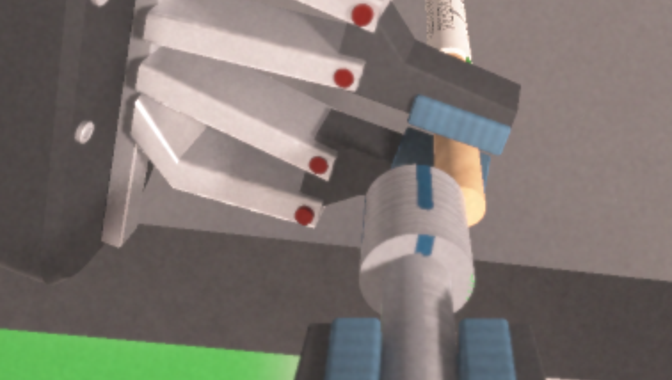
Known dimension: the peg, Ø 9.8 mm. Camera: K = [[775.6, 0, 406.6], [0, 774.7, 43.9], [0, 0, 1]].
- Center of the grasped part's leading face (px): (414, 206)
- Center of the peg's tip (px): (460, 207)
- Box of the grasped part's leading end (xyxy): [364, 163, 465, 246]
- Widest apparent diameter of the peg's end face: 49 px
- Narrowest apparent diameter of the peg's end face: 40 px
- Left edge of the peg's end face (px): (436, 208)
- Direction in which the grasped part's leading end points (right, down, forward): [-0.01, -0.42, 0.91]
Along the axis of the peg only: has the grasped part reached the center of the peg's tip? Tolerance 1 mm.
Yes
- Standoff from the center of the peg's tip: 0.4 mm
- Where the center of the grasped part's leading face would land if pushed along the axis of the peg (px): (414, 205)
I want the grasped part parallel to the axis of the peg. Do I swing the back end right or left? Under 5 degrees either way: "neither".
neither
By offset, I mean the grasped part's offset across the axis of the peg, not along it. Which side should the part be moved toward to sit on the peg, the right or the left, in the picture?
right
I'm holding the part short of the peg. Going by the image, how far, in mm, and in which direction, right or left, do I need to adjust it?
9.1 mm, right
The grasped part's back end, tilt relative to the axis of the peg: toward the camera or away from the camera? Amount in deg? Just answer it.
Toward, 0.5 degrees
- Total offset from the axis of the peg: 9.1 mm
